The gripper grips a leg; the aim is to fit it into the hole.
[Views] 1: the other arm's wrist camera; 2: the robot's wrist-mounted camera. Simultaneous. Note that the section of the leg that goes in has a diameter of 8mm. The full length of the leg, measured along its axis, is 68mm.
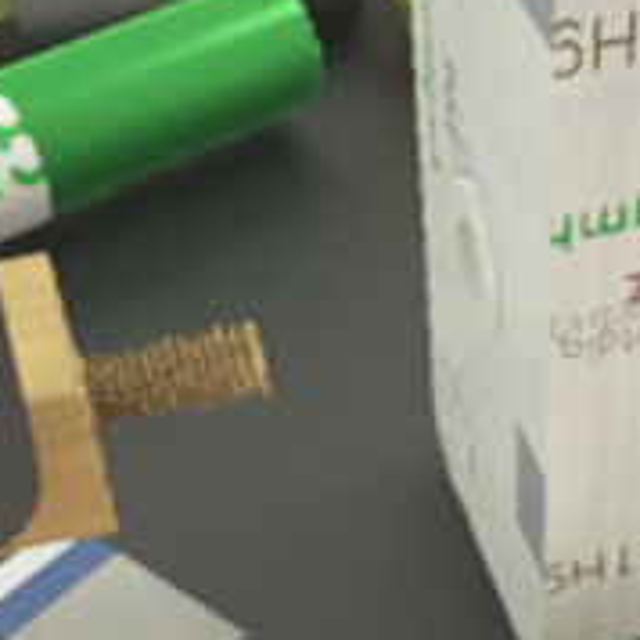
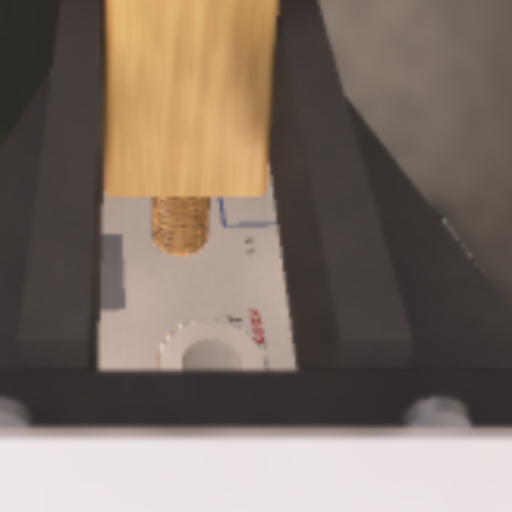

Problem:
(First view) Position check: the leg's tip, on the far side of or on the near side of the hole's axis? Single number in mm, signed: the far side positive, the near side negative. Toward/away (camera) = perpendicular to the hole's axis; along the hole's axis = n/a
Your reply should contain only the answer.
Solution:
-2.0

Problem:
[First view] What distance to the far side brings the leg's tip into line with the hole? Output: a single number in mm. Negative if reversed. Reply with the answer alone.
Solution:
2.0

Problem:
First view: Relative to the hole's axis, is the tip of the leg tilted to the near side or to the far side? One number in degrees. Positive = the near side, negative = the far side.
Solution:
0

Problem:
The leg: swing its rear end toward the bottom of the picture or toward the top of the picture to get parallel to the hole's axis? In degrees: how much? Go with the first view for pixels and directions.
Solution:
0°
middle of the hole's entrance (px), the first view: (469, 260)
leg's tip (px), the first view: (259, 358)
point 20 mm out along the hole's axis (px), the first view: (282, 297)
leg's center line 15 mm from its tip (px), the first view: (111, 389)
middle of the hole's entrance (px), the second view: (212, 363)
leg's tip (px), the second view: (180, 235)
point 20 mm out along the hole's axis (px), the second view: (217, 270)
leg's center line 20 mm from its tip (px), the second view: (183, 127)
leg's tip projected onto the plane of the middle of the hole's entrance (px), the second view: (176, 347)
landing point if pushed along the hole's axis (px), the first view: (483, 312)

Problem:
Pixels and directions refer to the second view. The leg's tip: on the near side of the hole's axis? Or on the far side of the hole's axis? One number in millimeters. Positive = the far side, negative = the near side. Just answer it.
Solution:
2.4
